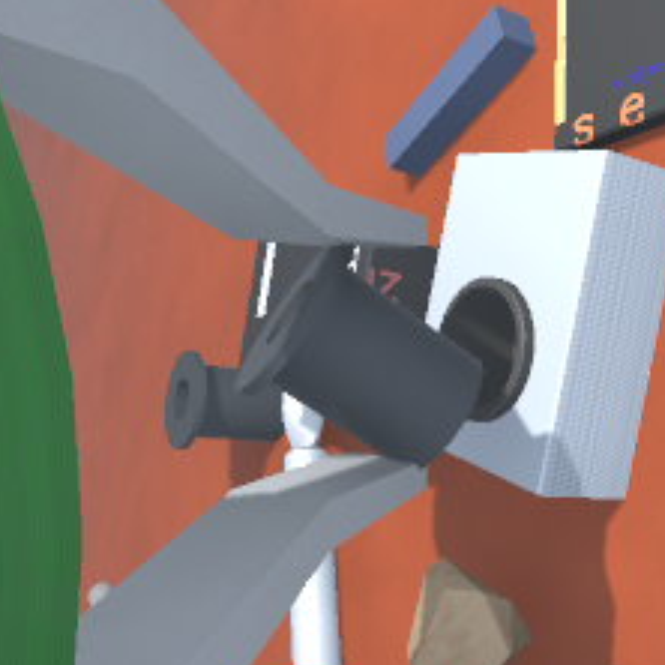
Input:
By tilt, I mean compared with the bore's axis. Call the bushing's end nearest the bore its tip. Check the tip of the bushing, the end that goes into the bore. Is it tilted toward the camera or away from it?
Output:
Toward the camera
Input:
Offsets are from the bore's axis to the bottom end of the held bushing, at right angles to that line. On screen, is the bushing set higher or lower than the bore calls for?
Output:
lower
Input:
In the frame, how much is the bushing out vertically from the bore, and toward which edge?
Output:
11.9 mm, toward the bottom edge
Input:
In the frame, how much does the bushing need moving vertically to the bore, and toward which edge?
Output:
11.9 mm, toward the top edge
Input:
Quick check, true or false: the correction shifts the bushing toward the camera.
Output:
False
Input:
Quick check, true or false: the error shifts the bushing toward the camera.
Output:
True
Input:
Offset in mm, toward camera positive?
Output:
7.0 mm
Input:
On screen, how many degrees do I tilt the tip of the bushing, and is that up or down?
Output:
26°, up
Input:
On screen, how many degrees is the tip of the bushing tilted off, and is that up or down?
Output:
26°, down
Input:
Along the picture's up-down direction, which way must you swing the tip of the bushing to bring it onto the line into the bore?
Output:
Upward
